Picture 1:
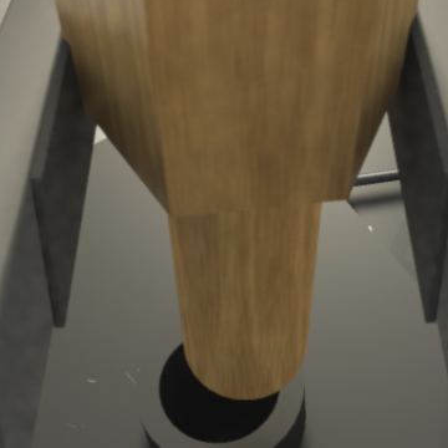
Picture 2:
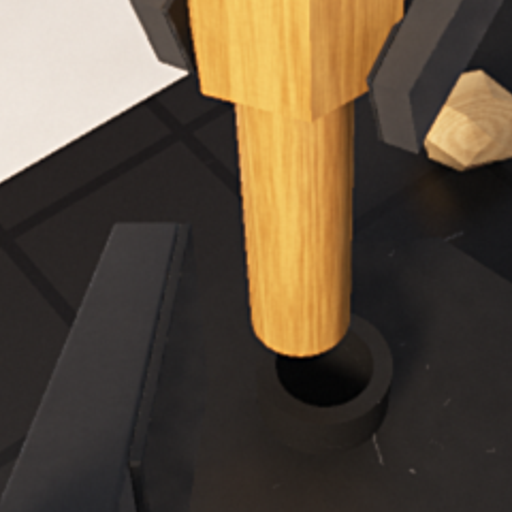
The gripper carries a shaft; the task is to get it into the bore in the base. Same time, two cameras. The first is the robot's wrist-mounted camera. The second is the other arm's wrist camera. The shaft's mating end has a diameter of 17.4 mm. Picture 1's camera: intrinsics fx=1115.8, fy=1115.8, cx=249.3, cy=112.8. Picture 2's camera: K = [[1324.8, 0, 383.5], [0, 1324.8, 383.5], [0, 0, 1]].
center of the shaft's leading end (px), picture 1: (245, 339)
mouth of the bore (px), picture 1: (219, 384)
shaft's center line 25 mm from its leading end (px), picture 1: (244, 259)
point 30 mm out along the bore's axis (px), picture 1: (200, 286)
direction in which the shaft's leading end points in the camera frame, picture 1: [0.00, 0.56, 0.83]
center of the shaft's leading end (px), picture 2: (301, 316)
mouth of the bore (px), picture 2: (324, 364)
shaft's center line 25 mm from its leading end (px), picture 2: (298, 221)
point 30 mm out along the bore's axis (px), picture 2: (328, 271)
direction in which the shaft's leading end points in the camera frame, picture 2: [-0.03, 0.58, 0.82]
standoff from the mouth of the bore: 13.5 mm
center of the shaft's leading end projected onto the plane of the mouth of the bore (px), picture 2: (300, 356)
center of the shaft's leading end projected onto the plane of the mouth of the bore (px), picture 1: (251, 380)
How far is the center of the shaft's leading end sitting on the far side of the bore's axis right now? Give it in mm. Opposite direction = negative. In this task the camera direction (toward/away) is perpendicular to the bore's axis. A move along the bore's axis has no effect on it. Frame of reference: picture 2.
+1.6
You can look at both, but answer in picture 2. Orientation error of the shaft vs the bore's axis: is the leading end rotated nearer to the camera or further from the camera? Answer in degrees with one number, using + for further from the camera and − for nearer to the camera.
-4.7
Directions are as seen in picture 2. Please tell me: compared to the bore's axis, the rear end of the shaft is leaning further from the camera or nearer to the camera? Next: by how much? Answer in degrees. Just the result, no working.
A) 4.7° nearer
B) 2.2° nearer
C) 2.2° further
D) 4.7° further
D
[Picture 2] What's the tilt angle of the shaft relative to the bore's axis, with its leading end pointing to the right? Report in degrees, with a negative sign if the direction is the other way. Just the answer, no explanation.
+1.6
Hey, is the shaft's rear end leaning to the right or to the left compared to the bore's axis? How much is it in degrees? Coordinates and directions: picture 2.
1.6° left
